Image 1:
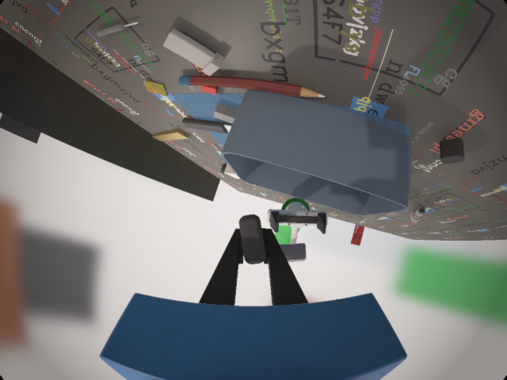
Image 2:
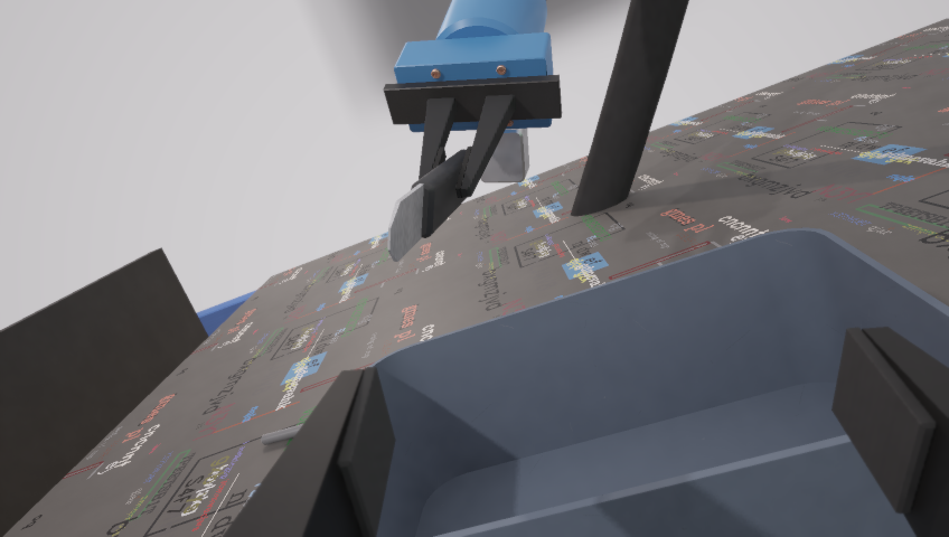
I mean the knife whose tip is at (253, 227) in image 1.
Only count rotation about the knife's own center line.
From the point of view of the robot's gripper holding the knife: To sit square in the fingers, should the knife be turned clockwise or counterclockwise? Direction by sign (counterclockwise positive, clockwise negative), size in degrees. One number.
-8
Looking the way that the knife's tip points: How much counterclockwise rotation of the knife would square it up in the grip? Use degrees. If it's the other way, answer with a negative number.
-8
